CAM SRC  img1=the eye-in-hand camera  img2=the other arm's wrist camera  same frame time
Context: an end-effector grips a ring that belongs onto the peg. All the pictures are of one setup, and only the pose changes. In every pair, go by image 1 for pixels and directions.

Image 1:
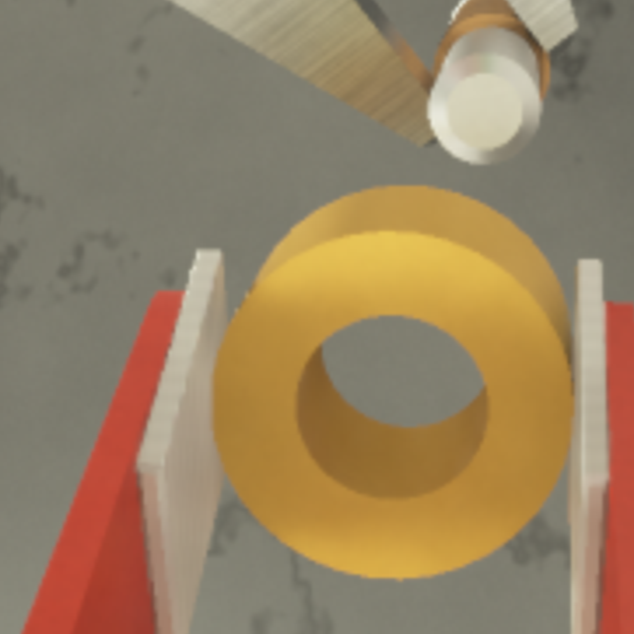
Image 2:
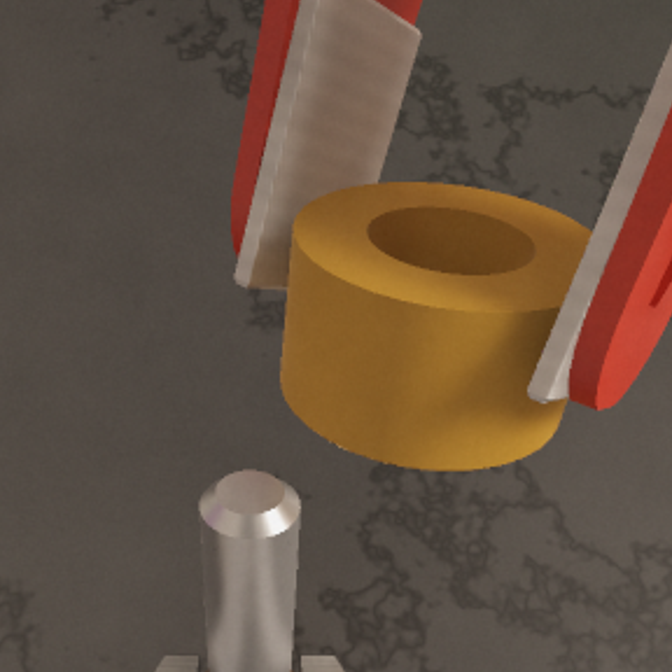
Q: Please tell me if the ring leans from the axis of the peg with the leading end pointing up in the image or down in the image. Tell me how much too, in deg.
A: Up, 3°
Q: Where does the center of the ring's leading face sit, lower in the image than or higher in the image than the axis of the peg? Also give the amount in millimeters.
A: Lower, 18.3 mm
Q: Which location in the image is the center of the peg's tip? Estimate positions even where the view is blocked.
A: [484, 111]
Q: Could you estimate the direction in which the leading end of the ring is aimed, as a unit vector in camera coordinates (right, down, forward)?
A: [0.01, -0.17, 0.99]

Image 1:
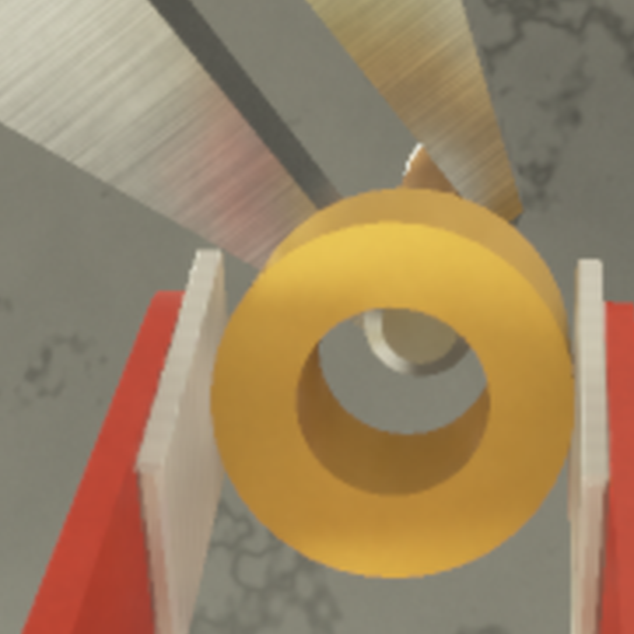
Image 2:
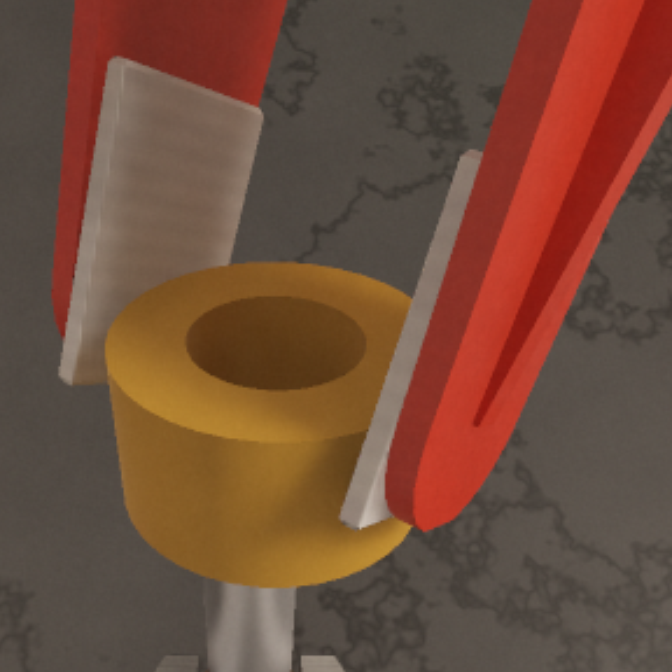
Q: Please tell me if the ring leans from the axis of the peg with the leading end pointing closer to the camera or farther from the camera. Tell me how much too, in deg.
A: 0°
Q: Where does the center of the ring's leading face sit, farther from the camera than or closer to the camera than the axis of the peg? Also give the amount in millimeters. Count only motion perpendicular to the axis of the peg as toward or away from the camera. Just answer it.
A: Farther, 2.0 mm
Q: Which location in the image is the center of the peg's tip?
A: [419, 325]
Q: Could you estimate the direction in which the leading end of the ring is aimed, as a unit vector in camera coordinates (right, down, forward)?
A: [-0.01, -0.11, 0.99]
